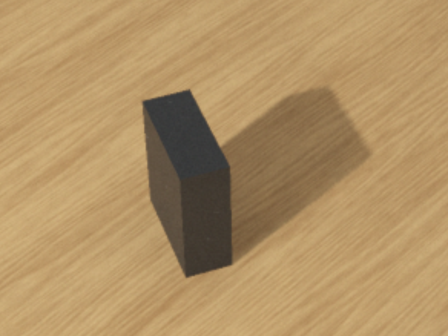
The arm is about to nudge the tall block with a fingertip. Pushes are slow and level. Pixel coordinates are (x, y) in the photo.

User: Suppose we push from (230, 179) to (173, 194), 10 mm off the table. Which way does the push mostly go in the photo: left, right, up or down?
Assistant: left

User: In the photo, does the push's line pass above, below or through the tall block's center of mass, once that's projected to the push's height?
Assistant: Above it

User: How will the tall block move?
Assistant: It slides, and turns counterclockwise by about 30° (seen from above).
